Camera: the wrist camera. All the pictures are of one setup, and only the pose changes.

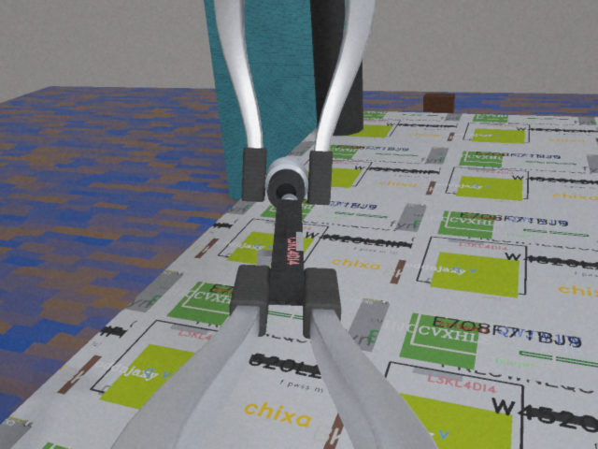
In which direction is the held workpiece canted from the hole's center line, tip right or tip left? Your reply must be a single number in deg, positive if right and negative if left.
-0.4
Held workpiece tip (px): [289, 202]
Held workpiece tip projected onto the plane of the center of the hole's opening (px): [289, 198]
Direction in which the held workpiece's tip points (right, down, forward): [0.00, -0.35, 0.94]

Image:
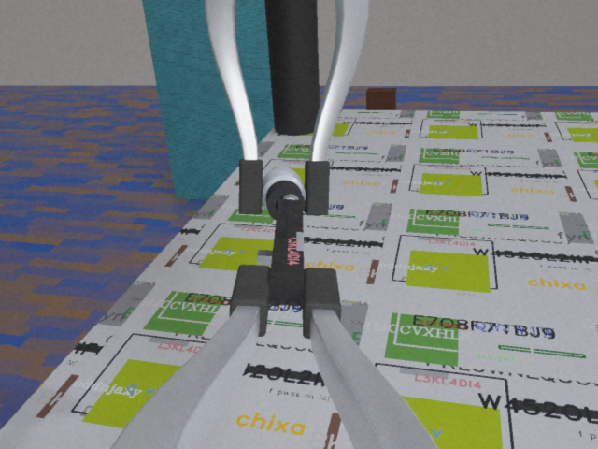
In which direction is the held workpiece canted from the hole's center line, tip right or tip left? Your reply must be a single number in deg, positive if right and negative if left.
5.7
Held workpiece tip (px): [290, 202]
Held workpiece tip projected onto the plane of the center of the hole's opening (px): [290, 202]
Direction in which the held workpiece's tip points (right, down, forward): [0.01, -0.35, 0.94]

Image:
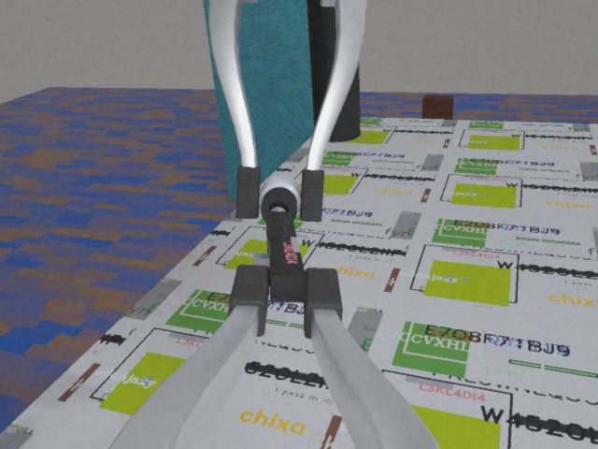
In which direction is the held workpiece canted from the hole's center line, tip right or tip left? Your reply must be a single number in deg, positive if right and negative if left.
-3.6
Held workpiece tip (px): [277, 215]
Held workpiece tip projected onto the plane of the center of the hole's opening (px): [278, 207]
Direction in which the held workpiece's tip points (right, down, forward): [-0.07, -0.27, 0.96]

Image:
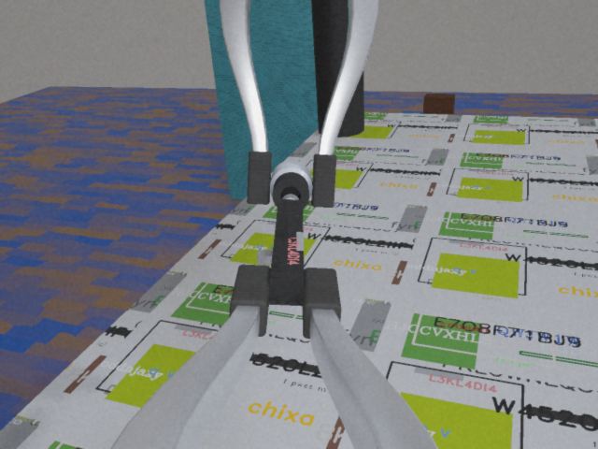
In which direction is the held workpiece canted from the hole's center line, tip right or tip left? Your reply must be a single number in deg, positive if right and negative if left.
0.0
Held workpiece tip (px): [290, 202]
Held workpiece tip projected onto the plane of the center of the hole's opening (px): [290, 196]
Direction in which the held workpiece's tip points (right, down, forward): [0.01, -0.35, 0.94]

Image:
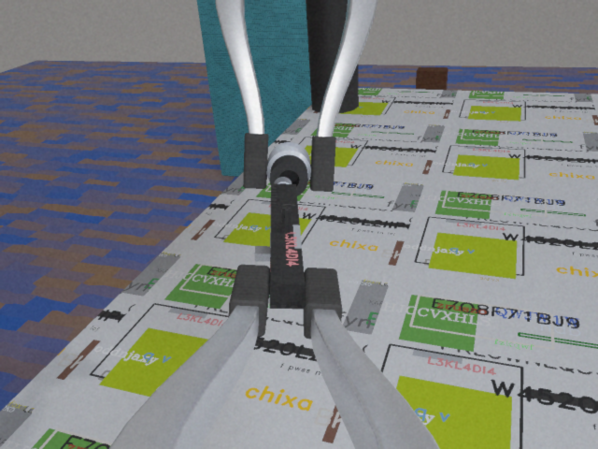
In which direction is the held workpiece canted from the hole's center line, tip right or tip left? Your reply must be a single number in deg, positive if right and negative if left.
-1.6
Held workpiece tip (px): [282, 185]
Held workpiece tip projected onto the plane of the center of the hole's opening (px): [282, 182]
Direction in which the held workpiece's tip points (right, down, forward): [-0.03, -0.45, 0.89]

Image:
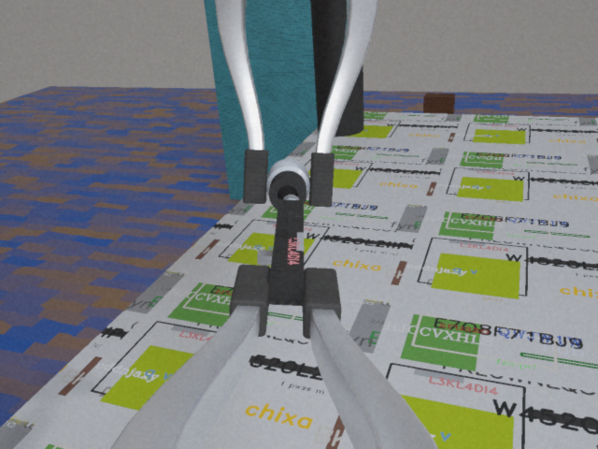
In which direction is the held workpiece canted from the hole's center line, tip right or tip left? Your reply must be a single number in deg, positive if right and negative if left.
0.2
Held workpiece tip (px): [291, 203]
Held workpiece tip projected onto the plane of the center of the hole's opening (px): [291, 199]
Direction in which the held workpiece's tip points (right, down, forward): [0.01, -0.35, 0.94]

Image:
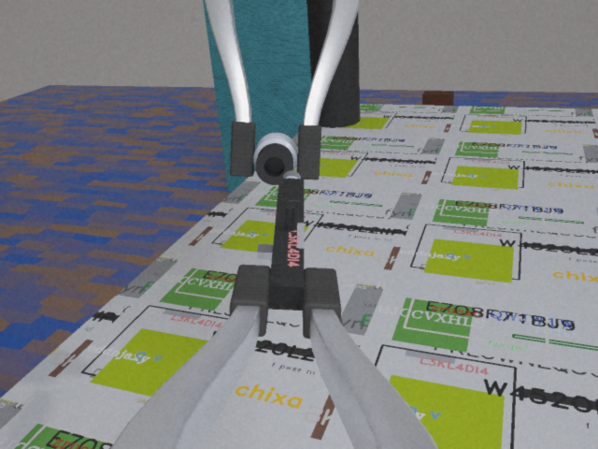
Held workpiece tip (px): [291, 178]
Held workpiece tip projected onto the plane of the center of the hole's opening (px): [292, 173]
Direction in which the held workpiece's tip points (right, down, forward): [0.02, -0.49, 0.87]

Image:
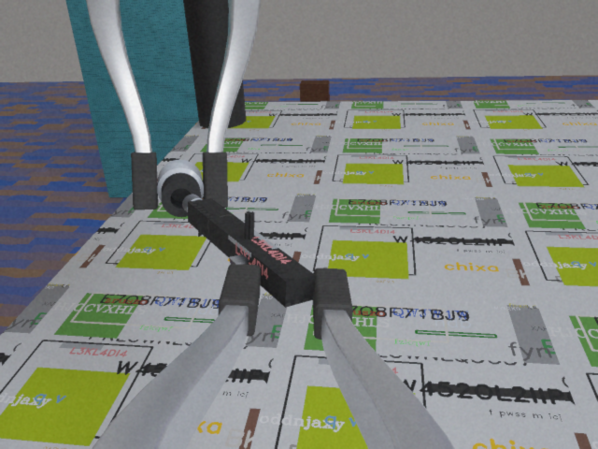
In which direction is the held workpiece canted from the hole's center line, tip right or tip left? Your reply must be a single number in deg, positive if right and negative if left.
-20.4
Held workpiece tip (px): [191, 203]
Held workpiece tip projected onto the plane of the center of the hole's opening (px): [190, 199]
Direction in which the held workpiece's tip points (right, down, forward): [-0.53, -0.34, 0.77]
